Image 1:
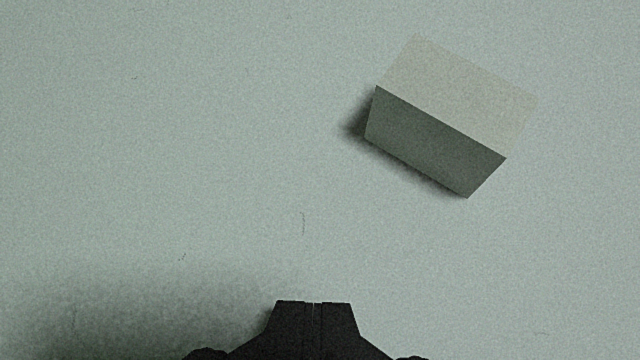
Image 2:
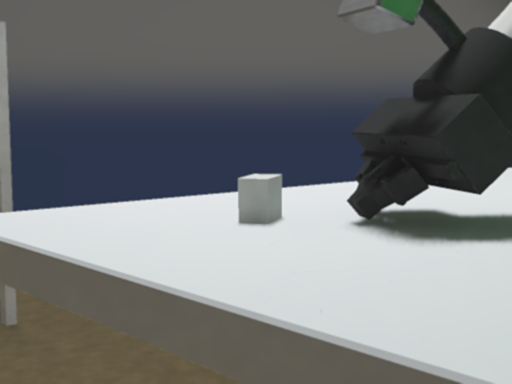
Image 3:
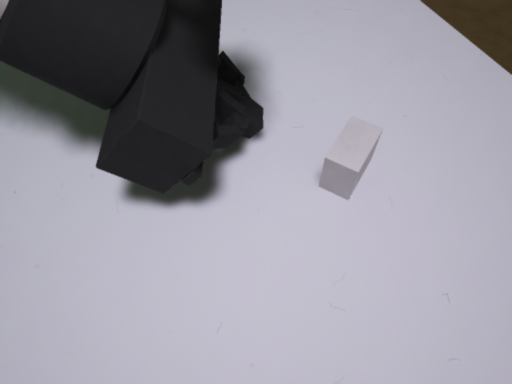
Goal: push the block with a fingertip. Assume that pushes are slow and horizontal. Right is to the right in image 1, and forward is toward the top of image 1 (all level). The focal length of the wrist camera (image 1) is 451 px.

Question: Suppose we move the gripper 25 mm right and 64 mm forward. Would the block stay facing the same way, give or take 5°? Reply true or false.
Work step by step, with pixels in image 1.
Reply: The push goes from [312, 323] to [392, 111].
In image 1, it goes mostly up.
The center of mass is at [442, 120]. Projected to the push's height, it's at [437, 130].
The push's line passes left of the center of mass.
Pushing up, left of the center of mass, turns it clockwise.
Answer: false

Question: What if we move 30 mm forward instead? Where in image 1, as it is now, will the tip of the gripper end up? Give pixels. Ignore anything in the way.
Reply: [313, 214]
